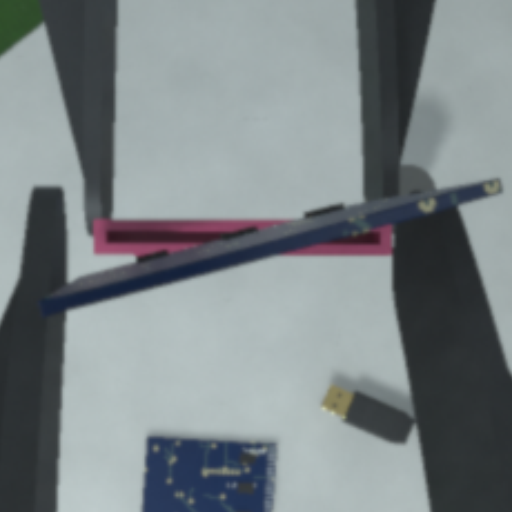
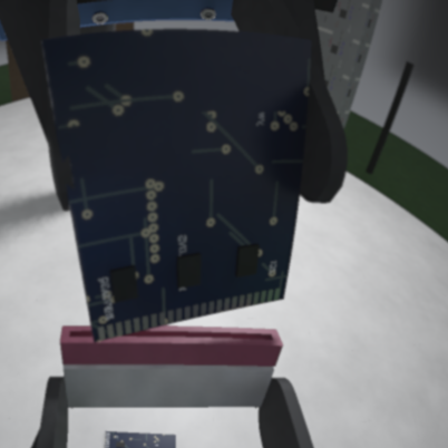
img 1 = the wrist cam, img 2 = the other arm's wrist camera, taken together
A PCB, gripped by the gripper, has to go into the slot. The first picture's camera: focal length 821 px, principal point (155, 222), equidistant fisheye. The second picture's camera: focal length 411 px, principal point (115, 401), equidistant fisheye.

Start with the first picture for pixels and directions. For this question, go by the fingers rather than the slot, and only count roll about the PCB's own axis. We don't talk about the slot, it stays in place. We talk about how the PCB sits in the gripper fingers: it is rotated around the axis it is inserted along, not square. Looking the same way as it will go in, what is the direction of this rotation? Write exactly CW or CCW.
CCW

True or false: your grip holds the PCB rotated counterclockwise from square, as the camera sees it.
True

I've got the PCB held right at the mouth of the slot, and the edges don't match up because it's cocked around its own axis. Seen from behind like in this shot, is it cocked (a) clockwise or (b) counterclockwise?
b

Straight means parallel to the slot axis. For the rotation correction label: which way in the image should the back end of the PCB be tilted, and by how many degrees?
Left, 6°

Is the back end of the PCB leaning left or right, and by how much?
Right, 6°

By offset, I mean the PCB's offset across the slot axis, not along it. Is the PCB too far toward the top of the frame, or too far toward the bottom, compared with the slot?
Too far toward the bottom

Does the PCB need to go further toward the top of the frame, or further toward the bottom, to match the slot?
Further toward the top
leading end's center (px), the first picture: (217, 244)
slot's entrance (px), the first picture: (243, 237)
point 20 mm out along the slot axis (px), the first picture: (248, 236)
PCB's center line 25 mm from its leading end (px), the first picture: (235, 245)
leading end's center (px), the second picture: (195, 316)
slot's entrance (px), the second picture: (174, 334)
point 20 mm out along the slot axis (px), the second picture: (183, 259)
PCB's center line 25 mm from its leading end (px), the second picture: (196, 217)
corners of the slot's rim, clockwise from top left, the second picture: (69, 330), (271, 333), (273, 339), (69, 337)
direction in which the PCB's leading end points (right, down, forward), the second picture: [0.10, 0.66, 0.75]
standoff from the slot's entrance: 4.2 mm
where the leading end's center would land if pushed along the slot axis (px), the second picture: (192, 330)
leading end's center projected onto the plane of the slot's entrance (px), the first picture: (217, 244)

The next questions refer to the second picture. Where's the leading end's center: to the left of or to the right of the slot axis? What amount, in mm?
4.2 mm right

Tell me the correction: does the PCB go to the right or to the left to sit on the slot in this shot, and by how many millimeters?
To the left, 4.2 millimeters
